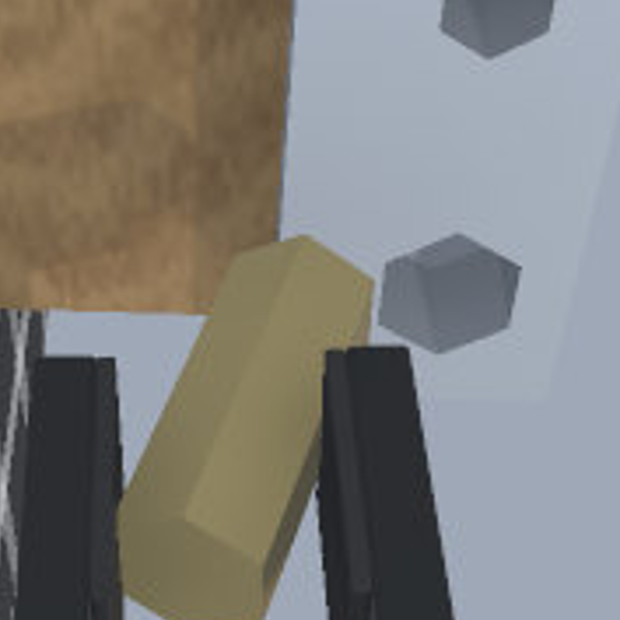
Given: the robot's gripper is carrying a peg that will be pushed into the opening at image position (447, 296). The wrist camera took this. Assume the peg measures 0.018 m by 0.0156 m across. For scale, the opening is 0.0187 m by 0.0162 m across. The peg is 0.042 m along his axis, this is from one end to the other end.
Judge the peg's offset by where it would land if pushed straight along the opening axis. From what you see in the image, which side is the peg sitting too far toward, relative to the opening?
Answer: The left
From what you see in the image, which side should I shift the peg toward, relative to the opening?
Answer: The right
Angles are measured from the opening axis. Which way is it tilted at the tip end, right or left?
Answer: right
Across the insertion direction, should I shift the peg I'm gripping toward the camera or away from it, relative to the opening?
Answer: I should shift it away from the camera.
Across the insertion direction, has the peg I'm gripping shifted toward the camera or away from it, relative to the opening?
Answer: It has shifted toward the camera.
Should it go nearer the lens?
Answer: No
